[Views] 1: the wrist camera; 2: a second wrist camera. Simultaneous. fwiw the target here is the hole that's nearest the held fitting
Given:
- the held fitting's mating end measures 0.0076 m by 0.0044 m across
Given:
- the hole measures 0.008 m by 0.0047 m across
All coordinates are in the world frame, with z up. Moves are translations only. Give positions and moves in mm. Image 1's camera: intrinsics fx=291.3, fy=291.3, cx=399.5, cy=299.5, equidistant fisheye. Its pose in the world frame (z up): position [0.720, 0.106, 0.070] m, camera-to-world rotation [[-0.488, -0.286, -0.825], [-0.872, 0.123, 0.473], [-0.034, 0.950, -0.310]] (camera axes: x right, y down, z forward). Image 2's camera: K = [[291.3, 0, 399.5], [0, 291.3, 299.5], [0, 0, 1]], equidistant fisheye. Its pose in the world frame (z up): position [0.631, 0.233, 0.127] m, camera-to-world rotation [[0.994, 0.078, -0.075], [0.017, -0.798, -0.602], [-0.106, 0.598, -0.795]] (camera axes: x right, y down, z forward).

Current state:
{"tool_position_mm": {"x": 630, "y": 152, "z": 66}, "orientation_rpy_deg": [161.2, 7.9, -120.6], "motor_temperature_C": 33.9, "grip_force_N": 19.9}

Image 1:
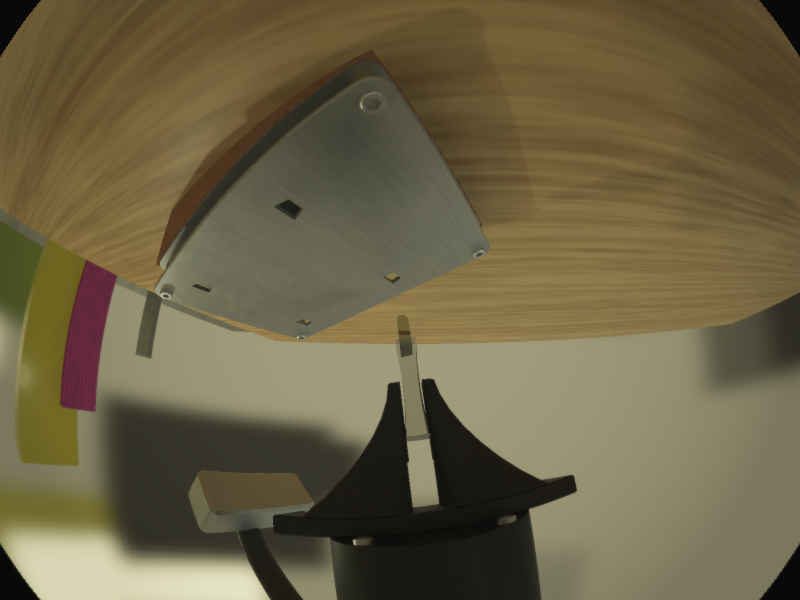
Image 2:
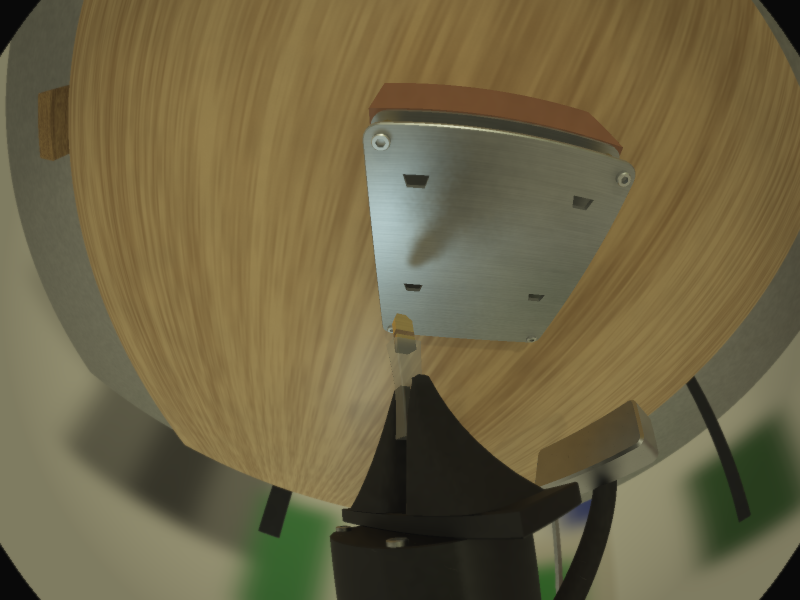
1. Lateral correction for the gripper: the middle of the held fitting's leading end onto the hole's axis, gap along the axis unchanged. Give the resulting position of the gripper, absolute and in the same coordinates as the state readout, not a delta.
{"x": 634, "y": 150, "z": 66}
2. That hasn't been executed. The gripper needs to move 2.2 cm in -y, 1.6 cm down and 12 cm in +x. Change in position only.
{"x": 120, "y": -22, "z": -16}
